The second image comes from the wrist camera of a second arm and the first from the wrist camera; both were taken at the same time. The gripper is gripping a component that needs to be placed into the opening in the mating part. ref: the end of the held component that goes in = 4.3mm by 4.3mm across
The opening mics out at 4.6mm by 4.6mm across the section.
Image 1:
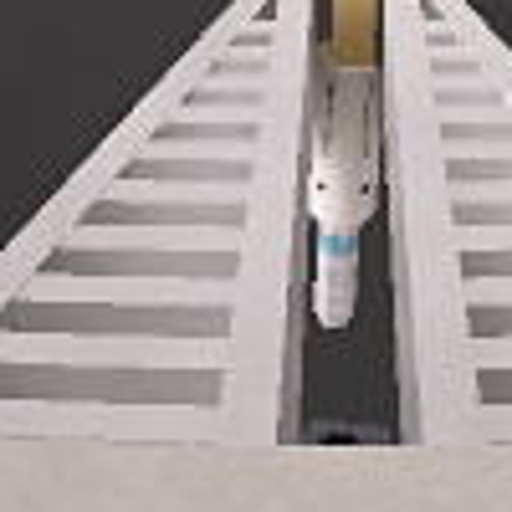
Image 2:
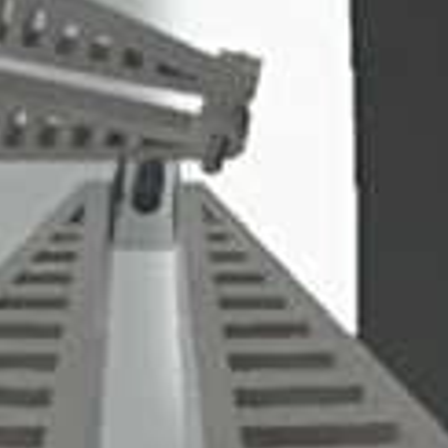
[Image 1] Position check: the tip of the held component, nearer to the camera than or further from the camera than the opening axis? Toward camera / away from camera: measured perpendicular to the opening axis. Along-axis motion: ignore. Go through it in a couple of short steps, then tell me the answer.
Image 1: tip at (333, 322), opening at (340, 444)
Image 2: tip at (210, 169), opening at (151, 171)
Let g be the gap along the axis, d the offset away from image 1's camera, and s the offset to the right in image 1
s ≈ -0.4 mm
In image 1 it looks 13.9 mm out along the axis: 0.79 g + 0.61 d = 13.9
In image 2 it looks 9.8 mm across the axis (right is positive): 1.0 d + 0.04 s = 9.8
Solving: g = 10.0 mm, d = 9.8 mm
Answer: Further

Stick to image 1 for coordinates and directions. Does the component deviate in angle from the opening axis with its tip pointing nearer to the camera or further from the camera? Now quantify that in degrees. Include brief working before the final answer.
If it were straight, the component would be seen about 57° from end-on
It's seen about 62° from end-on
Its back end leans 62 - 57 = 5° further from the camera, so its tip points nearer to the camera
Answer: 5 degrees nearer

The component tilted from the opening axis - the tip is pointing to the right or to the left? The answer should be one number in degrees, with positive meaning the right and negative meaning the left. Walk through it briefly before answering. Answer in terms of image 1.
Tip at (333, 322)
30 mm back along its center line: (349, 68)
If it were straight, that would be at (326, 75)
The difference has a component of 23.7 px to the right
At about 9.66 px/mm, that's 23.7 / 9.66 = 2.5 mm
Its back end leans asin(2.5 / 30) = 5° that way, so its tip points to the left
Answer: -5
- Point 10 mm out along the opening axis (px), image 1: (338, 370)
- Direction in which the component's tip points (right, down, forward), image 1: [-0.06, 0.97, 0.22]
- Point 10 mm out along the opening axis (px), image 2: (155, 153)
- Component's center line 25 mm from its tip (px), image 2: (223, 123)
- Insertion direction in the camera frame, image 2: [-0.07, 0.30, -0.95]
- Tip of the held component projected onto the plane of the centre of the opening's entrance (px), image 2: (209, 187)
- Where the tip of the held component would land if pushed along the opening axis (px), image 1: (335, 393)

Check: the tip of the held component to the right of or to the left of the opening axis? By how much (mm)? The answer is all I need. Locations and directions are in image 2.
9.7 mm right
